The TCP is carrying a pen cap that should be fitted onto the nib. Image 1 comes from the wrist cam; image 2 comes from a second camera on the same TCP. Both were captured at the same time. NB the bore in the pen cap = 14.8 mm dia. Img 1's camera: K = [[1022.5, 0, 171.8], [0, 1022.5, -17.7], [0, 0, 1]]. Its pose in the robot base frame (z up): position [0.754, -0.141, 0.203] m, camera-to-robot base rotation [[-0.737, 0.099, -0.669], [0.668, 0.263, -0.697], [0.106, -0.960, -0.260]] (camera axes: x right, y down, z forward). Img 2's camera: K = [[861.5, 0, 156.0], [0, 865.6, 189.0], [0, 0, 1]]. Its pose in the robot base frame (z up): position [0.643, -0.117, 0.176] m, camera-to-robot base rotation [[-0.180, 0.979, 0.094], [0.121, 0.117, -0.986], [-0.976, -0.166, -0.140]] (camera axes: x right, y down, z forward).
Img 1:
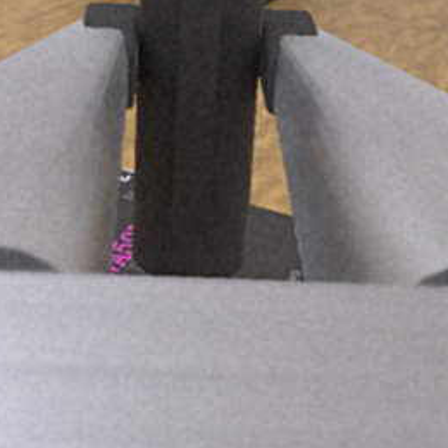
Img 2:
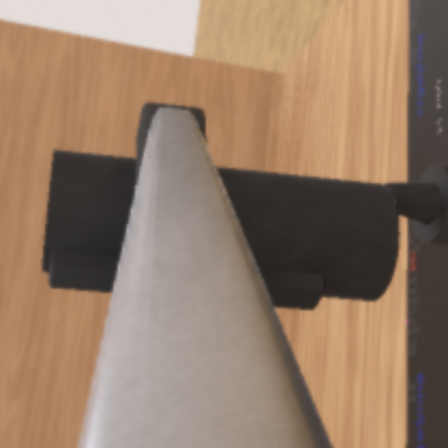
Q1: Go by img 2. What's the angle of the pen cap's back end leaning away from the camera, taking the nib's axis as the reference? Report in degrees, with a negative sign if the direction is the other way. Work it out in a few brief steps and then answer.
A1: If it were straight, the pen cap would be seen about 67° from end-on
It's seen about 69° from end-on
Its back end leans 69 - 67 = 2° away from the camera, so its leading end points toward the camera
Answer: 2
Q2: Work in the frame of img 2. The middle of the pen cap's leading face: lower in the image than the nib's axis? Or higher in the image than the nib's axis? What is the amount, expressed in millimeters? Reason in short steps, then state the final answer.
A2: Leading end at x=377, y=242, nib at x=385, y=195
Gap along the axis ≈ 2.5 mm
Pushed straight on, it lands at x=393, y=245
Its miss has a component of 47.4 px down in the image
Scale that way ≈ 6.84 px/mm
Offset = 47.4 / 6.84 = 6.9 mm
Answer: Lower, 6.9 mm
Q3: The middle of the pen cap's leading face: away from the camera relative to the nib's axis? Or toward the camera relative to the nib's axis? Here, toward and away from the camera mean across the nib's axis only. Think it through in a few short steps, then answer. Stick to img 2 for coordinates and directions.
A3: Img 2: leading end at x=377, y=242, nib at x=385, y=195
Img 1: leading end at x=188, y=253, nib at x=187, y=237
Let g be the gap along the axis, d the offset away from img 2's camera, and s the offset downward in img 2
s ≈ 6.9 mm
In img 2 it looks -0.1 mm out along the axis: 0.92 g + 0.39 d - 0.01 s = -0.1
In img 1 it looks 0.4 mm across the axis (right is positive): -0.78 d - 0.62 s = 0.4
Solving: g = 2.5 mm, d = -6.0 mm
Answer: Toward
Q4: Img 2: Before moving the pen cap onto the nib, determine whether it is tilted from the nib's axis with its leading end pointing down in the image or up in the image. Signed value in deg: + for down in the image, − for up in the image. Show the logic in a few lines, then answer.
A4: Leading end at x=377, y=242
30 mm back along its center line: x=170, y=222
If it were straight, that would be at x=173, y=208
The difference has a component of 14.8 px down in the image
At about 7.24 px/mm, that's 14.8 / 7.24 = 2.0 mm
Its back end leans asin(2.0 / 30) = 4° that way, so its leading end points up in the image
Answer: -4
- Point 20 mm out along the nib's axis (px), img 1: x=202, y=119
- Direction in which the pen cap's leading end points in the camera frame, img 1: [-0.04, 0.96, 0.29]
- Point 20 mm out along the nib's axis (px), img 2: x=257, y=173
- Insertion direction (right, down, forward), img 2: [0.98, 0.17, 0.14]
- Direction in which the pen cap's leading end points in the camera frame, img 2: [0.99, 0.10, 0.11]
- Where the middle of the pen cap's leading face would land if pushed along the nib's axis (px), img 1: x=186, y=269
